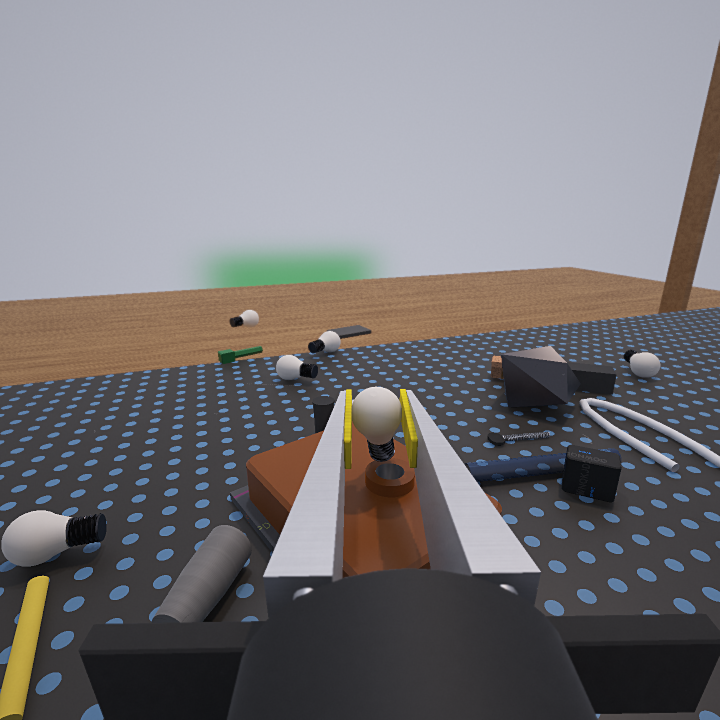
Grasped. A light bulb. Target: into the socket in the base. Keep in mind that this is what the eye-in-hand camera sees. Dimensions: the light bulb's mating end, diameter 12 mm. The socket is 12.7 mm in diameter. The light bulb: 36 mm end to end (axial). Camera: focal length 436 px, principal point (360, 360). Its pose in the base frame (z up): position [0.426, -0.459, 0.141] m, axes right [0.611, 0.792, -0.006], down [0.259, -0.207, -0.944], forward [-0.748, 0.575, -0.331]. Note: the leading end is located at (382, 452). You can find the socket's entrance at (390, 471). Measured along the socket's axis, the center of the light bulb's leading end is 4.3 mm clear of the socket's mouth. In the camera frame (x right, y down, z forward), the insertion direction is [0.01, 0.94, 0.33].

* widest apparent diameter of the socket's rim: 29 px
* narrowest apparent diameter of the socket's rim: 16 px
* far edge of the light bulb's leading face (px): (381, 442)
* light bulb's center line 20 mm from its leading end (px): (377, 421)
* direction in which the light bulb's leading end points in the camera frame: [0.12, 0.78, 0.61]
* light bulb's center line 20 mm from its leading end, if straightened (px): (382, 412)
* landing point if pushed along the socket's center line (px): (382, 460)
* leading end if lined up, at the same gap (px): (390, 462)

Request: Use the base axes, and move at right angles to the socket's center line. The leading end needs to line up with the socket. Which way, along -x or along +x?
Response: +x

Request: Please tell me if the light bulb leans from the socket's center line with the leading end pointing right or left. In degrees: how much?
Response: 5.5° right

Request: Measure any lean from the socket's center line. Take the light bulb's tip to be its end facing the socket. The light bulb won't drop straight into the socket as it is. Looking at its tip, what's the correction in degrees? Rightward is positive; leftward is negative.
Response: -5.5°

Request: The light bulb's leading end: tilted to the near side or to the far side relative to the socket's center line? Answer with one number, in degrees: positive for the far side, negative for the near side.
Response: +18.8

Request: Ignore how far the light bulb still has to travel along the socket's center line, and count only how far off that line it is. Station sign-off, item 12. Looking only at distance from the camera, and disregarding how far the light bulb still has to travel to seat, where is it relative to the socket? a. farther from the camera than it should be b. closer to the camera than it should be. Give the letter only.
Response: a

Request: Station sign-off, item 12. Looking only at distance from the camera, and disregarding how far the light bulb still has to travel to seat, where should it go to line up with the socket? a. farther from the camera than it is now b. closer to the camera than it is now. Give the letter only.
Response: b

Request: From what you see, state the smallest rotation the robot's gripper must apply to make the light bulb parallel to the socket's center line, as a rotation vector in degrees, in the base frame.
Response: [-17, -10, 0]

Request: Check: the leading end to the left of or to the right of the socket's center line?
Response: left

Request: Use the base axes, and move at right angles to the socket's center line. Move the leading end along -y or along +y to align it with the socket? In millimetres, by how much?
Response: 2.9 mm -y
